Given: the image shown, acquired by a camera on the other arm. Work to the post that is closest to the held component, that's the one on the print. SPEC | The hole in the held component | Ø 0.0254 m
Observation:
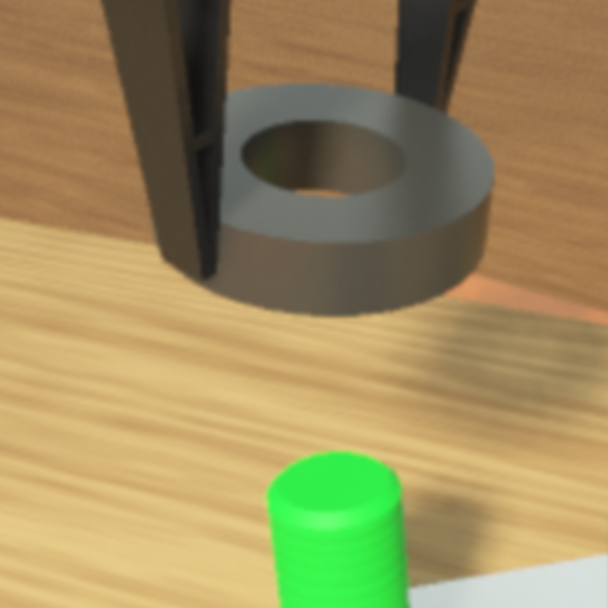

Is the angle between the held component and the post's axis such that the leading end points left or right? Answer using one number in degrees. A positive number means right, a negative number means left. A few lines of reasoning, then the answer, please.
Leading end at (320, 228)
10 mm back along its center line: (322, 171)
If it were straight, that would be at (314, 169)
The difference has a component of 8.0 px right
At about 6.52 px/mm, that's 8.0 / 6.52 = 1.2 mm
Its rear end leans asin(1.2 / 10) = 7° that way, so its leading end points left
So: -7
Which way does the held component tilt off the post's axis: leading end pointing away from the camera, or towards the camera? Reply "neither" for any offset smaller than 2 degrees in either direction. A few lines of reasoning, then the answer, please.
If it were straight, the held component would be seen about 66° from end-on
It's seen about 61° from end-on
Its rear end leans 66 - 61 = 5° towards the camera, so its leading end points away from the camera
So: Away
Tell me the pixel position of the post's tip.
(333, 480)
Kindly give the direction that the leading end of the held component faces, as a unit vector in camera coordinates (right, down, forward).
[-0.07, 0.80, 0.60]
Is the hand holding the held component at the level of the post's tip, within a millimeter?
No
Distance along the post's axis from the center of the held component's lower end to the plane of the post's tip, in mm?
47.2 mm
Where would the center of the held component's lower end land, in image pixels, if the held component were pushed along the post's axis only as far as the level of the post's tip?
(343, 481)
